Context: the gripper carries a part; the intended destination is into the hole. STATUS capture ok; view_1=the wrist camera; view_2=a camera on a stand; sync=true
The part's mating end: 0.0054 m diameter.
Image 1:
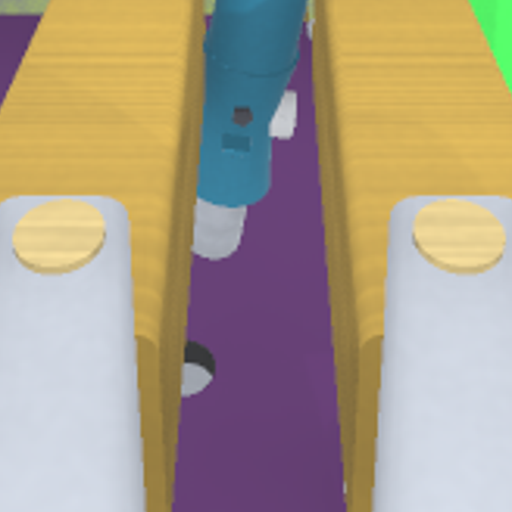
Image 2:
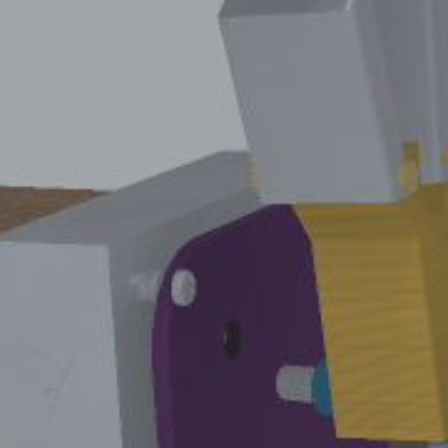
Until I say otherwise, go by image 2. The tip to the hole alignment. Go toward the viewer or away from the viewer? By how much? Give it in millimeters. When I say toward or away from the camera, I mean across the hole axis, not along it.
1.1 mm away
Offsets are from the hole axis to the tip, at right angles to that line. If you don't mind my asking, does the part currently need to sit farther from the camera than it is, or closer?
farther
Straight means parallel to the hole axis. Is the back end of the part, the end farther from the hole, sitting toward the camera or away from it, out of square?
Toward the camera
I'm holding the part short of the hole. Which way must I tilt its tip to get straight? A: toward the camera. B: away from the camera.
A
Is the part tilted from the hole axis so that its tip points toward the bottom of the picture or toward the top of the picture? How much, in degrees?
2° up
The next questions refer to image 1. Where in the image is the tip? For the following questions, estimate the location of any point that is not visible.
x=211, y=238
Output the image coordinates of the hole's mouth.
x=182, y=367
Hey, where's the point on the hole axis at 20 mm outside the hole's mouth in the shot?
x=176, y=198
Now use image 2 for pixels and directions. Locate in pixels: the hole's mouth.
x=232, y=339
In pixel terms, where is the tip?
x=285, y=382
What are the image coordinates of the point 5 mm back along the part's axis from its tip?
x=311, y=384
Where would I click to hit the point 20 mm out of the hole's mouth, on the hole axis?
x=345, y=345
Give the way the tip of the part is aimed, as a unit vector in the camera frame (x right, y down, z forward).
[-0.76, 0.06, 0.65]
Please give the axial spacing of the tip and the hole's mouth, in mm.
10.2
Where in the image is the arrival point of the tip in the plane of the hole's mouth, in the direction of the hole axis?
x=227, y=378
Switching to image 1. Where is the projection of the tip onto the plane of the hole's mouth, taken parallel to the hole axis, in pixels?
x=213, y=319
